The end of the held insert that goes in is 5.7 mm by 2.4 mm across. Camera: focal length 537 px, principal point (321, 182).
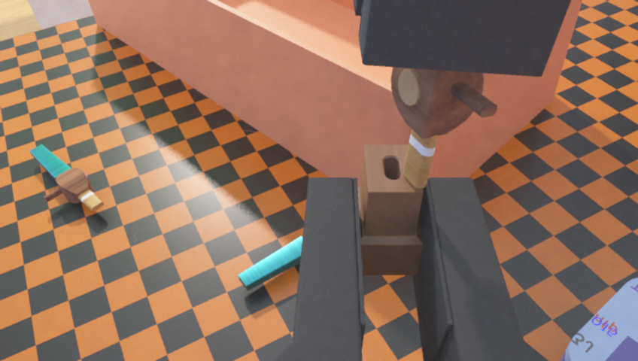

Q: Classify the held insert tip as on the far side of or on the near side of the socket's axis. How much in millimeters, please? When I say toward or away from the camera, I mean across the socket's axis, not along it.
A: 3.0 mm to the near side
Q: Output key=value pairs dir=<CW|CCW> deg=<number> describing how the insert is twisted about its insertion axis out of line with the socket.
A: dir=CCW deg=25.1
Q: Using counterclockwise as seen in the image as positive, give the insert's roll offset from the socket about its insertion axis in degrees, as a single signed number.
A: 25.1
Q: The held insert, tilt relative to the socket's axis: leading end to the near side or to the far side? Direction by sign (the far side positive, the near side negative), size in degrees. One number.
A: -7.2
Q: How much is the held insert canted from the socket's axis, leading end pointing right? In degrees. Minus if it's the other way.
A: -2.8
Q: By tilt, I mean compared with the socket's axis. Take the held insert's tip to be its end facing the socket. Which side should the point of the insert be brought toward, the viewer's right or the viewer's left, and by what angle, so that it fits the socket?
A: The viewer's right, 2.8°
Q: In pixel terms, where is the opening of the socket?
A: (392, 167)
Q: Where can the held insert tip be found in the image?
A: (414, 179)
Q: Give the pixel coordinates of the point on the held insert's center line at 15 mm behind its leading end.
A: (430, 107)
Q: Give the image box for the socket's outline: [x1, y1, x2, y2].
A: [383, 156, 401, 178]
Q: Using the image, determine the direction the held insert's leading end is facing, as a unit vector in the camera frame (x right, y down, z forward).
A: [-0.07, 0.79, 0.61]
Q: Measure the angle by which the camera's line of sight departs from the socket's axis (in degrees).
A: 47.9
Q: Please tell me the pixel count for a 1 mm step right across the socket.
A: 5.4
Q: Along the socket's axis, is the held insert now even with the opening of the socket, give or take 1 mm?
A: Yes
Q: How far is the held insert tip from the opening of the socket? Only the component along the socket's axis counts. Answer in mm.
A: 0.4 mm
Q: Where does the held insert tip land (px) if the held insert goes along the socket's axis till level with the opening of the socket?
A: (413, 181)
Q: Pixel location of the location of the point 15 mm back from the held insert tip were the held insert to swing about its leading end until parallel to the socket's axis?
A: (425, 113)
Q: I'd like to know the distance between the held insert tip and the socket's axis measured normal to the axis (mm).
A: 5.2
